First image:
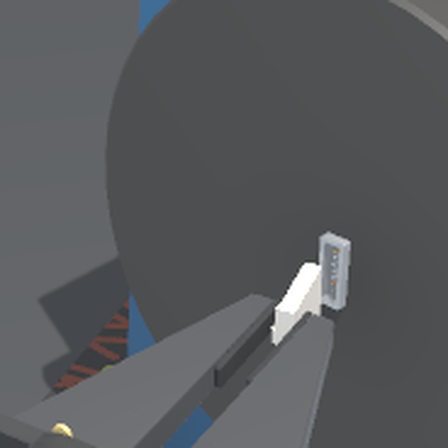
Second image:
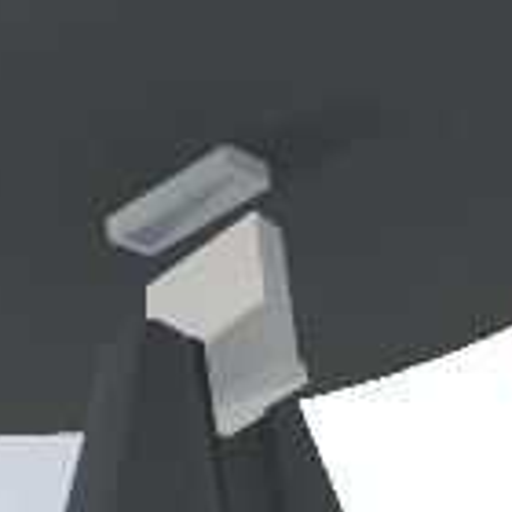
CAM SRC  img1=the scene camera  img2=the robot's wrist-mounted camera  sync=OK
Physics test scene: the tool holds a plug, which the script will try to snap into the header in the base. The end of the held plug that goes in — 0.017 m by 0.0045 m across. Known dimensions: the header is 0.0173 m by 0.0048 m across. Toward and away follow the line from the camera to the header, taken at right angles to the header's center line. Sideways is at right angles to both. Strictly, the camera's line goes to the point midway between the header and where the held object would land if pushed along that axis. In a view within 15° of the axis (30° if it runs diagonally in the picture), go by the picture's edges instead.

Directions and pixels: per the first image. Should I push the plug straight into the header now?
No. Tilt the plug's back end 19° up in the image and 7° away from the camera, pivoting on its leading end. Move the plug 1.4 mm up in the image and 1.6 mm toward the camera. Then slide it straight in.

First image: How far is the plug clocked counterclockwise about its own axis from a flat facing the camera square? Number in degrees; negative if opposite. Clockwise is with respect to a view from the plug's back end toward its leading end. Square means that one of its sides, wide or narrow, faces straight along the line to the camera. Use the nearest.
22
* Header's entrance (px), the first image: (329, 273)
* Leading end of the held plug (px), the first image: (313, 289)
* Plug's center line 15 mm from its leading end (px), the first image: (294, 321)
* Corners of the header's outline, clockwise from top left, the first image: (324, 241), (339, 248), (335, 304), (320, 297)
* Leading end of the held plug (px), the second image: (212, 257)
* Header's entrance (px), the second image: (188, 213)
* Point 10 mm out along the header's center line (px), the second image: (201, 288)
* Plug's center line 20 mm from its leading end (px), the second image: (221, 392)
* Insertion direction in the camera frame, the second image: [-0.13, -0.91, 0.40]
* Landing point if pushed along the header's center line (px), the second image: (202, 205)
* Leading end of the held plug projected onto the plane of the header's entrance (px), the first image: (328, 280)

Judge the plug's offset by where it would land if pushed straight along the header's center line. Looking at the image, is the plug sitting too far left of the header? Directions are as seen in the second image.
No

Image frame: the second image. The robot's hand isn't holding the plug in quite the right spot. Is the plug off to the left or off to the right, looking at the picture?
It's off to the right.
